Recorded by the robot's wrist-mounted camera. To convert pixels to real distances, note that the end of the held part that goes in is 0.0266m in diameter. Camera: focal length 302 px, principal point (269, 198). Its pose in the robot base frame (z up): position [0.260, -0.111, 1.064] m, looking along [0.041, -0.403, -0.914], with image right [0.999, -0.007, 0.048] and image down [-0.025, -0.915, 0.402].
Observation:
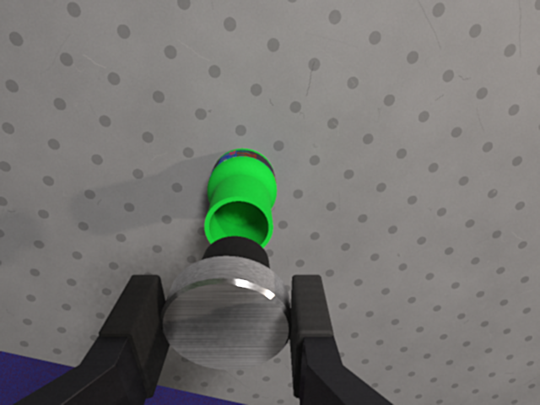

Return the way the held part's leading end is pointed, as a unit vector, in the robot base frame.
[0.05, 0.07, -1.00]
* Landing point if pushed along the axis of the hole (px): (239, 225)
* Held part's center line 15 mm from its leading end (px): (231, 293)
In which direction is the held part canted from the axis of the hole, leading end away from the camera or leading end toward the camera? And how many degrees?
Toward, 4°
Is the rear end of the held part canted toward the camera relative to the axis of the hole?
No
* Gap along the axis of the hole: 28.3 mm
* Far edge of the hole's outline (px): (236, 252)
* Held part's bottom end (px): (236, 263)
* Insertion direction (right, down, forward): [-0.05, -0.40, 0.91]
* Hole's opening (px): (239, 228)
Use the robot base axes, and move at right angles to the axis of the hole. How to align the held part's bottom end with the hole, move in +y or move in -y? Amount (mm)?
-y, 1.1 mm
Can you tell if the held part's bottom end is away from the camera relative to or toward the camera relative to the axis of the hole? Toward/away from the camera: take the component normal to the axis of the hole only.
Toward
